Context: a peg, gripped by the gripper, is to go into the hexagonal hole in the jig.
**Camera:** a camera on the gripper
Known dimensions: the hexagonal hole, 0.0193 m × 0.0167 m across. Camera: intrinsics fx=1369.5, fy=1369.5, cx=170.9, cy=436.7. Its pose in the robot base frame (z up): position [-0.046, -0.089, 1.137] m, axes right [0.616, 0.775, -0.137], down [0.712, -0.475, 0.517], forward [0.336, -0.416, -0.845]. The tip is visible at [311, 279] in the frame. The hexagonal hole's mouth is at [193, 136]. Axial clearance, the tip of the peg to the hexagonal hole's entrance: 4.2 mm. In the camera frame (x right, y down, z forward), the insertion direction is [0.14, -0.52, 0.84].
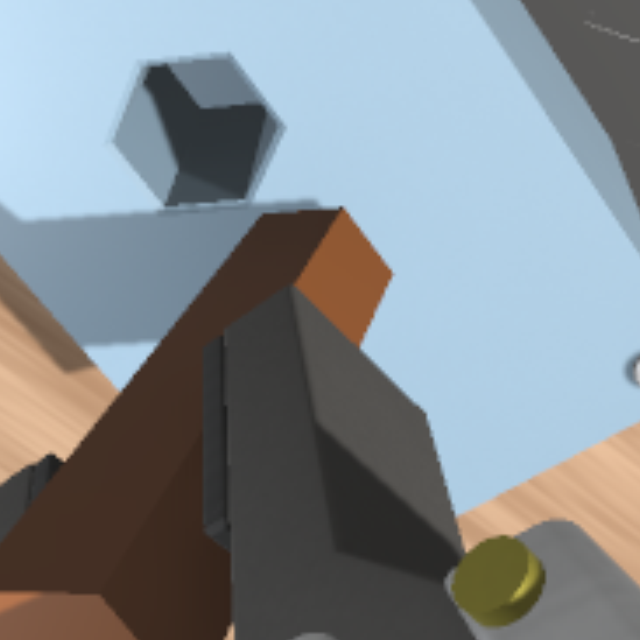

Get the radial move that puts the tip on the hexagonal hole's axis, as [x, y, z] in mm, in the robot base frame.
[-20.6, -2.0, 0.0]
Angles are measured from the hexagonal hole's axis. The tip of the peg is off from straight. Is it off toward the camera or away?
away
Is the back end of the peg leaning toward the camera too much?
Yes
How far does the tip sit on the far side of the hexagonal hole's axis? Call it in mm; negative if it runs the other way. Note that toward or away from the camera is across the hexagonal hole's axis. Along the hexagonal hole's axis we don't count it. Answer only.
12.1
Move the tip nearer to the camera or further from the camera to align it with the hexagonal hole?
nearer
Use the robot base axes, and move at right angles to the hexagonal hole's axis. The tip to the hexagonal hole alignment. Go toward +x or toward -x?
-x
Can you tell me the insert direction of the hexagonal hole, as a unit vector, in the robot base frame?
[0.00, 0.00, -1.00]
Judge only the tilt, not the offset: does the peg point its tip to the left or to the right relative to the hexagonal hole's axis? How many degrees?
right, 10°
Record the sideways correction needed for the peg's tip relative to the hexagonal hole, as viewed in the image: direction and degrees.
Left, 10°
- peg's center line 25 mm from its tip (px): [260, 363]
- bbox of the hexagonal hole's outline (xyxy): [114, 60, 274, 208]
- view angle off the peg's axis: 23°
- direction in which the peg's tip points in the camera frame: [0.29, -0.44, 0.85]
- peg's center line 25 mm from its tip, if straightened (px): [299, 384]
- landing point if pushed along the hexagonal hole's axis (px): [313, 264]
